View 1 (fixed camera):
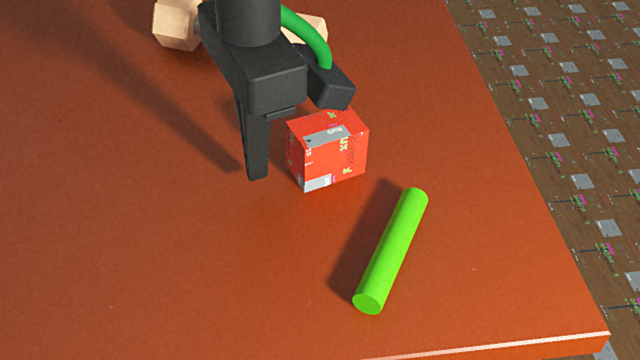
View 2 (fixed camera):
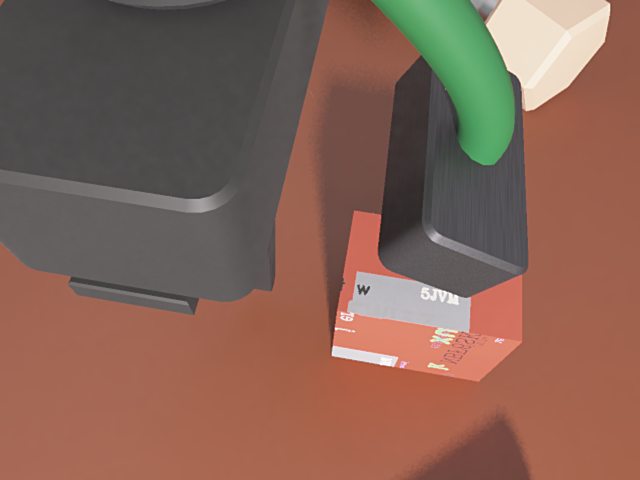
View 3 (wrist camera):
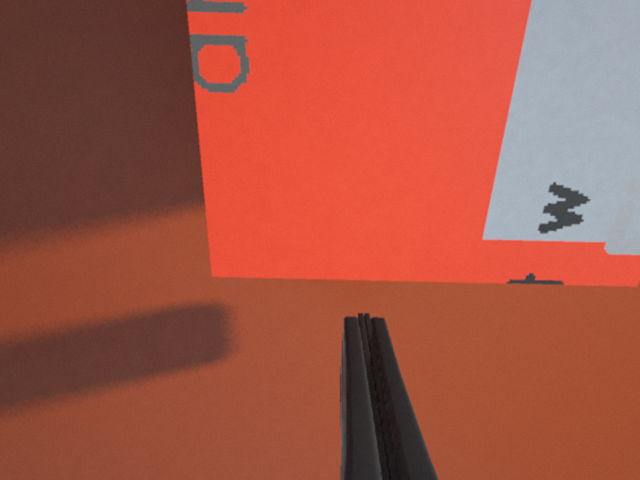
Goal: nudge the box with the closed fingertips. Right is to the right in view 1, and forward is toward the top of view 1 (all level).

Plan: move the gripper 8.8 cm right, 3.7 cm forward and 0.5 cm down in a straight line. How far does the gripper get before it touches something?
About 2.8 cm
